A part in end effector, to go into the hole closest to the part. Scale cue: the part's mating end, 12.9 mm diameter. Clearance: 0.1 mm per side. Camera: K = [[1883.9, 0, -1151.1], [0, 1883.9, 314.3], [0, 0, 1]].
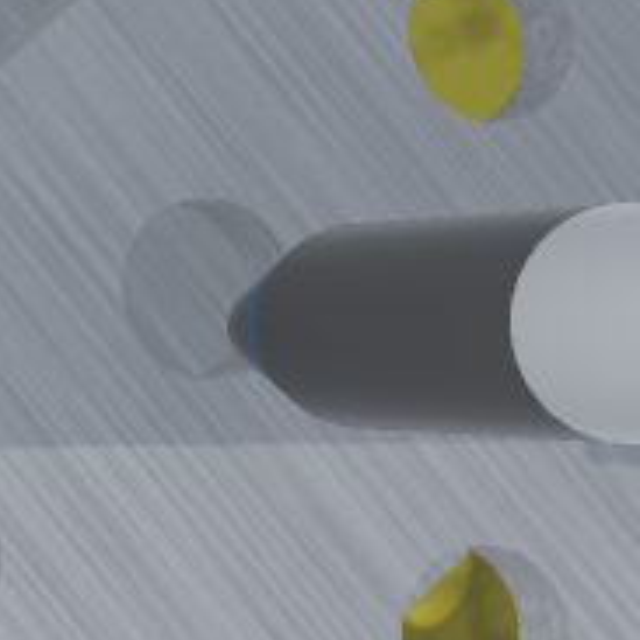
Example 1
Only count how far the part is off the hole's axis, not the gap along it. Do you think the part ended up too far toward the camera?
Yes

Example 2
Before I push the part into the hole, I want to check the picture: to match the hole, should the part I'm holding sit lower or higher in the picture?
higher

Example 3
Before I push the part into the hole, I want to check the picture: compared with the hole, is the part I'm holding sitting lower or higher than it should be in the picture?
lower

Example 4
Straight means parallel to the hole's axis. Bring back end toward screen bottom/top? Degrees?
Toward screen top, 2.0°

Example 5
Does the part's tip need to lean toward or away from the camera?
It needs to lean toward the camera.

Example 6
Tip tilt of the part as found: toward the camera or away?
As found, the tip is tilted 4.8° away from the camera.

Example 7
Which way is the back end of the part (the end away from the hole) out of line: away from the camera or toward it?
Toward it
